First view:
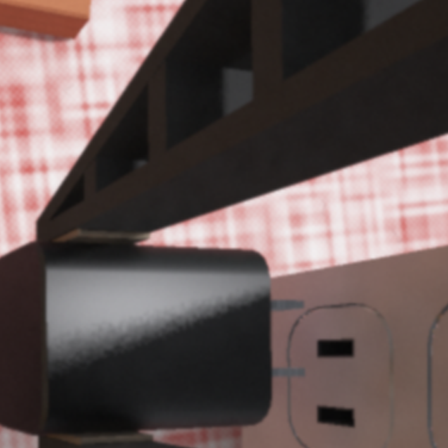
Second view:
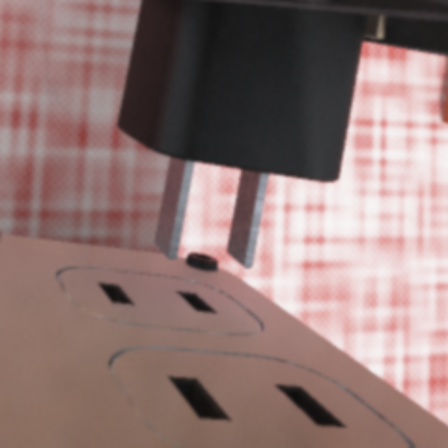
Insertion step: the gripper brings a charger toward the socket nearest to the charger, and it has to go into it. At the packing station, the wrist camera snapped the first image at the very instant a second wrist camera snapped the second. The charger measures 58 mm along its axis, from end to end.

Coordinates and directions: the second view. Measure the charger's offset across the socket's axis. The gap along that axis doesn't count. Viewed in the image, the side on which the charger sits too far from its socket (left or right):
Right
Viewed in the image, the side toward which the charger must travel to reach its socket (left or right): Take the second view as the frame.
Left
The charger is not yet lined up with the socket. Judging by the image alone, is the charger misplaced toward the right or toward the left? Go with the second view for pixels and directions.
Toward the right
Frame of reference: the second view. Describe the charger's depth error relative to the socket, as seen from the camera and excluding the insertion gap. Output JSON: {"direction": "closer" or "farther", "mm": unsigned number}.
{"direction": "farther", "mm": 7.2}
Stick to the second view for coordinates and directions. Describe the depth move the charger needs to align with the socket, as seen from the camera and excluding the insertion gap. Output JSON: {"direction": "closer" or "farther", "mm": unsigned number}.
{"direction": "closer", "mm": 7.2}
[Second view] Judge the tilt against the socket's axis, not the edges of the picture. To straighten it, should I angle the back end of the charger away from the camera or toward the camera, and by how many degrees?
Away from the camera, 3.7 degrees
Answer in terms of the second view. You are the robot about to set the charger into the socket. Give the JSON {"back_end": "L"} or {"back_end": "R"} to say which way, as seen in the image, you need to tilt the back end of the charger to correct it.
{"back_end": "L"}
